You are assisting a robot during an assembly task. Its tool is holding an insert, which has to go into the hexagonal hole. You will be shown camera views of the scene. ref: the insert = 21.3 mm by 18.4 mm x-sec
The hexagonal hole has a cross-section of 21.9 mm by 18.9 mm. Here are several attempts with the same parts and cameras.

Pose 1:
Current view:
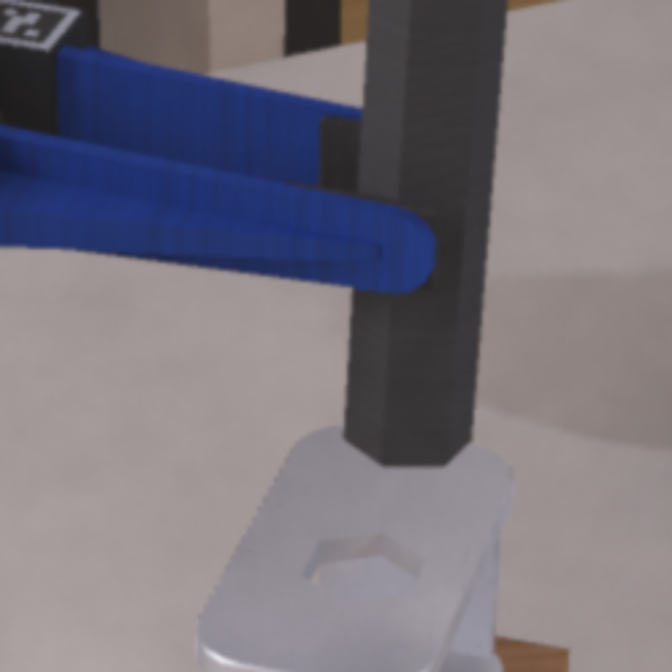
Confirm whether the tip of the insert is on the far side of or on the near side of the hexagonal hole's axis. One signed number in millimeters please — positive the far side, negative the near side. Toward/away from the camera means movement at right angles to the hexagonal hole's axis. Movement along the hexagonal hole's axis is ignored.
-1.3
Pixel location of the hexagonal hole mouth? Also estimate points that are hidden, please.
(364, 567)
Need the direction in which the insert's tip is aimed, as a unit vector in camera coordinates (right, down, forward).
[-0.07, 0.86, 0.50]

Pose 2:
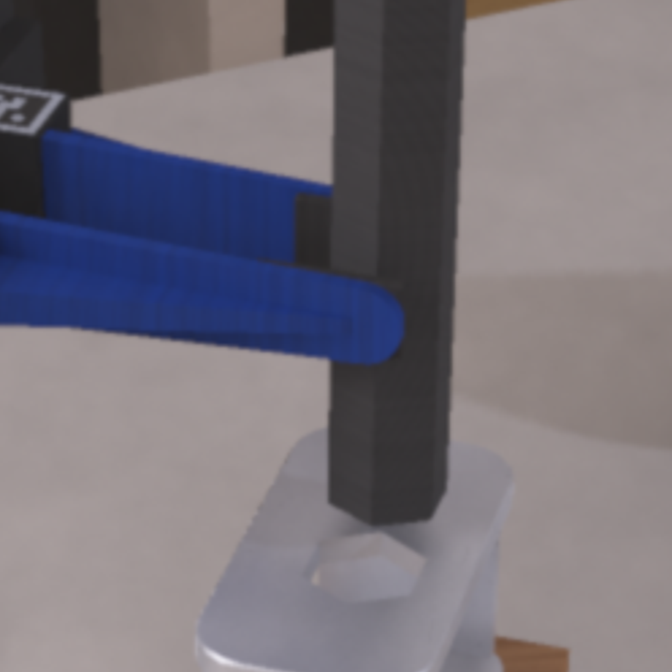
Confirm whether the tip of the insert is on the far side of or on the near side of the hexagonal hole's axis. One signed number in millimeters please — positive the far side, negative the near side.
12.4
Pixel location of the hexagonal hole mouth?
(364, 567)
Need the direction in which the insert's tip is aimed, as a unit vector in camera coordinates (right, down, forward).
[-0.04, 0.84, 0.55]

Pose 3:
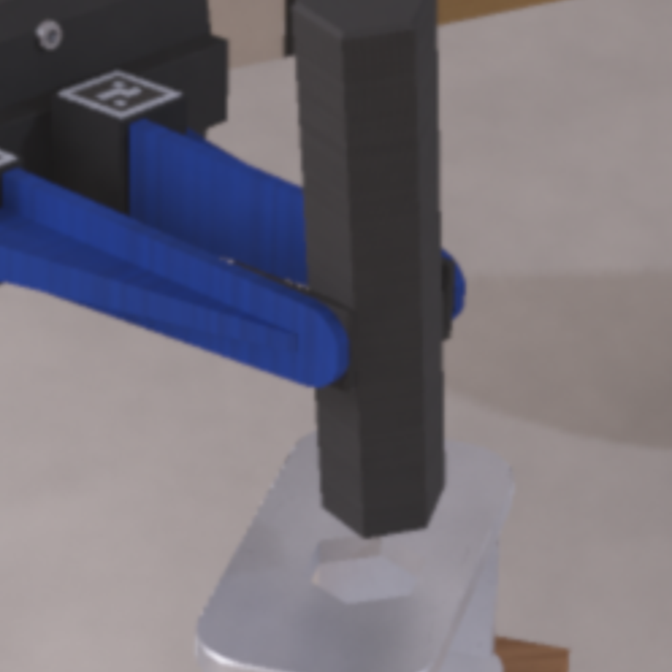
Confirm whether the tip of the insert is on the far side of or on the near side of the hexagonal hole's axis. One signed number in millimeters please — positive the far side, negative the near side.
2.2
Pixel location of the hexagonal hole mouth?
(364, 567)
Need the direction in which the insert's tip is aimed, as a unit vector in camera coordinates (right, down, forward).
[0.01, 0.67, 0.74]
